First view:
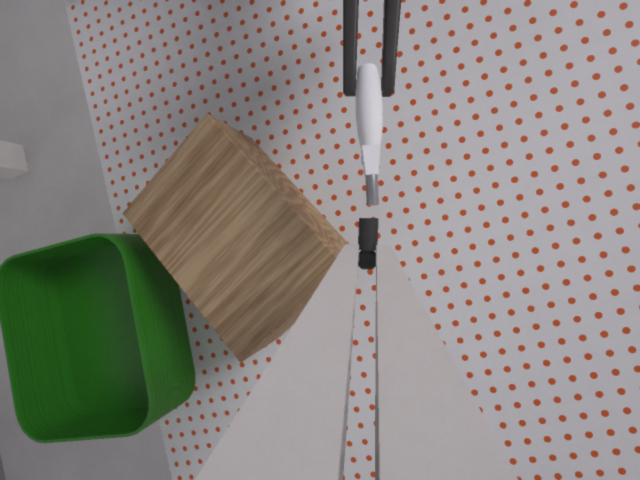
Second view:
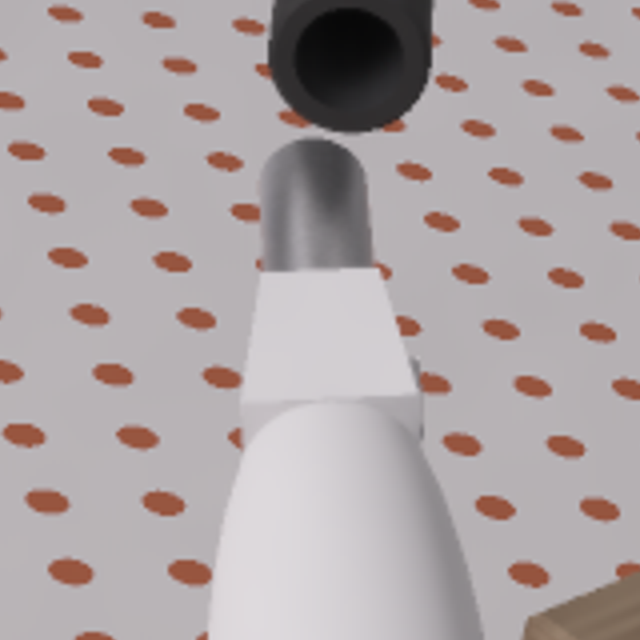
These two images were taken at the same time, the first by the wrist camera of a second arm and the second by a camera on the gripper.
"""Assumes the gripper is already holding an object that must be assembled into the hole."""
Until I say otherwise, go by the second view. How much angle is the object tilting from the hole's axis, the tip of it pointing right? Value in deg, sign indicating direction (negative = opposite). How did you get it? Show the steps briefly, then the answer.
Tip at [312, 183]
30 mm back along its center line: [335, 508]
If it were straight, that would be at [289, 451]
The difference has a component of 50.6 px right
At about 20.89 px/mm, that's 50.6 / 20.89 = 2.4 mm
Its rear end leans asin(2.4 / 30) = 5° that way, so its tip points left
=> -5

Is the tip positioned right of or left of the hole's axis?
Left

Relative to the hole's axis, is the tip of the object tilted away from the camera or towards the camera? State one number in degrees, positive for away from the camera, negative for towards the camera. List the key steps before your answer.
If it were straight, the object would be seen about 25° from end-on
It's seen about 31° from end-on
Its rear end leans 31 - 25 = 6° away from the camera, so its tip points towards the camera
=> -6

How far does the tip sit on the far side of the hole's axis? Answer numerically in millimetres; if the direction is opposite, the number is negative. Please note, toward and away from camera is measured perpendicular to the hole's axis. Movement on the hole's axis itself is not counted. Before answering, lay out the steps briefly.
The second view: tip at [312, 183], hole at [349, 60]
The first view: tip at [372, 204], hole at [368, 217]
Let g be the gap along the axis, d the offset away from the second view's camera, and s the offset to the right in the second view
s ≈ -1.5 mm
In the second view it looks 6.8 mm out along the axis: 0.39 g + 0.92 d + 0.01 s = 6.8
In the first view it looks 6.4 mm out along the axis: 1.0 g - 0.01 d = 6.4
Solving: g = 6.4 mm, d = 4.7 mm
=> 4.7

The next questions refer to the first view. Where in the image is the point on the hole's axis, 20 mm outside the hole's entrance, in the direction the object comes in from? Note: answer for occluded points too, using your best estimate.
[370, 174]

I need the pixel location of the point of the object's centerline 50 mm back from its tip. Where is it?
[368, 102]

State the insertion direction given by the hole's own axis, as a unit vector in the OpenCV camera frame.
[-0.03, 1.00, 0.07]

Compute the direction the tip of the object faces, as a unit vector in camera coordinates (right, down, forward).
[0.03, 1.00, -0.05]

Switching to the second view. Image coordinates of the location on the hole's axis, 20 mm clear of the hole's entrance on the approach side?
[338, 216]

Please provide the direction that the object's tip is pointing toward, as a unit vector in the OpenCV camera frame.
[-0.09, -0.65, 0.75]

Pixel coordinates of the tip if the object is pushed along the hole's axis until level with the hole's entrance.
[316, 134]

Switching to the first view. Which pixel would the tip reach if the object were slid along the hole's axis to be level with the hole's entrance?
[372, 218]
